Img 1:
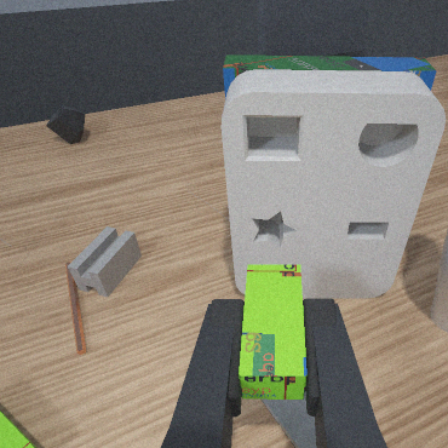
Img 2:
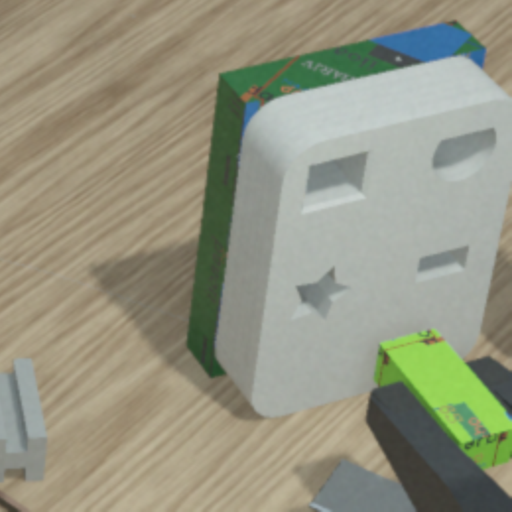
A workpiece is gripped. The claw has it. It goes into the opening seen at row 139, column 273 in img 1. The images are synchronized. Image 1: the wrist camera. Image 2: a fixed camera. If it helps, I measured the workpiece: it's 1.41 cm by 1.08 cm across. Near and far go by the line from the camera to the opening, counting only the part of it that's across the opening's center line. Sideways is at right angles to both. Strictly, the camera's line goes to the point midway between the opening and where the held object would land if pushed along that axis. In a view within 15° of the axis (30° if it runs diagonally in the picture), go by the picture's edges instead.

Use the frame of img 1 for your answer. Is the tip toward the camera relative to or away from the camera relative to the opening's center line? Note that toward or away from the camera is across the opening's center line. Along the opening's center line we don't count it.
away
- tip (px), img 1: [274, 278]
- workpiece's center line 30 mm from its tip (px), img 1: [273, 374]
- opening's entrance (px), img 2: [337, 181]
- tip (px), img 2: [403, 353]
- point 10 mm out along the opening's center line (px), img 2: [361, 207]
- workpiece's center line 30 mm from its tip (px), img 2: [477, 442]
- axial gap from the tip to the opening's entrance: 33 mm
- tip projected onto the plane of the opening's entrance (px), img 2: [325, 263]
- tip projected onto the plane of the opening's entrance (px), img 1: [273, 207]
